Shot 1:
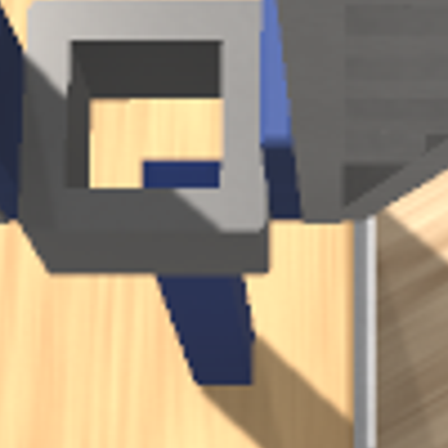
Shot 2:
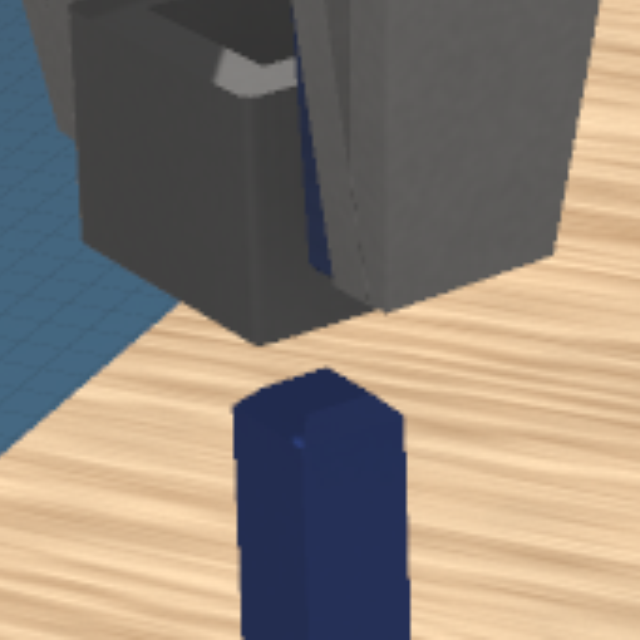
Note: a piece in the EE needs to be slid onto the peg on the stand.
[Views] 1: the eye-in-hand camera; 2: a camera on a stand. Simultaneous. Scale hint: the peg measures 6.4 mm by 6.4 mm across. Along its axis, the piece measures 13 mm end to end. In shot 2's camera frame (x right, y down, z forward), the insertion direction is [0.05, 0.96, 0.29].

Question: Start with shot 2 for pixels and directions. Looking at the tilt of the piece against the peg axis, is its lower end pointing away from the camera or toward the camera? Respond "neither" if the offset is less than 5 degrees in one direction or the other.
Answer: neither
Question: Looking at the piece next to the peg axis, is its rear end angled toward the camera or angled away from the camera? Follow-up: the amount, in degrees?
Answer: toward, 0.2 degrees
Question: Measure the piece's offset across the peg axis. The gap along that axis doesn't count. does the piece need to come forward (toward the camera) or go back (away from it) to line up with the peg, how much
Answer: forward, 1 mm
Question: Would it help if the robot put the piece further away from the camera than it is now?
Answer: No
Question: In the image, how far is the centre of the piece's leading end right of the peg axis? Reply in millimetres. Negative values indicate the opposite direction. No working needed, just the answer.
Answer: -1
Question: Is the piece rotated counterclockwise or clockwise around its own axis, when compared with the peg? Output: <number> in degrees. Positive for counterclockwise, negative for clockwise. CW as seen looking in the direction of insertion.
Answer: 0.0
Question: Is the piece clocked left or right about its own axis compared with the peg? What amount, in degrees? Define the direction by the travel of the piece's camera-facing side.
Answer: 0.0 degrees
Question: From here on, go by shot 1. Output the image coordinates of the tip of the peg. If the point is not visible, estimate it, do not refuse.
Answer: (180, 193)
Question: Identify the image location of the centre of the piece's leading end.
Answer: (160, 167)
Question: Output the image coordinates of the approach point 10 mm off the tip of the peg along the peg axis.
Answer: (170, 155)
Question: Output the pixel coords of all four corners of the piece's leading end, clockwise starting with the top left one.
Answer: (53, 61), (273, 60), (271, 276), (44, 276)
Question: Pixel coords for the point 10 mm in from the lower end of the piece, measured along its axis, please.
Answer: (148, 126)
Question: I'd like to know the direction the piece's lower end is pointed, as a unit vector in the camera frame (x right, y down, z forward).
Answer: [0.00, 0.24, 0.97]
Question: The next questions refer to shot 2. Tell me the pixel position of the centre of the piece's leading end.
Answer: (301, 254)
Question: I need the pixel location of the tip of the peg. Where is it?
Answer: (317, 390)
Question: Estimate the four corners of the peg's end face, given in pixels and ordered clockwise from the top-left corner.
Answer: (262, 387), (327, 366), (372, 393), (306, 414)
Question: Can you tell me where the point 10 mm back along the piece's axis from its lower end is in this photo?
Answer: (293, 71)
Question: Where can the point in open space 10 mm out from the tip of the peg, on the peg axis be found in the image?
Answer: (310, 209)
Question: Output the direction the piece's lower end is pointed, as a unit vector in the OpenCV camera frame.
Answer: [0.06, 0.96, 0.29]
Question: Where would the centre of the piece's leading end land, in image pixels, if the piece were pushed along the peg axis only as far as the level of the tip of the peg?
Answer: (306, 384)
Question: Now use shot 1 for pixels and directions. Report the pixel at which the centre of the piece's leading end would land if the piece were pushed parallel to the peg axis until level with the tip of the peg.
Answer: (167, 193)
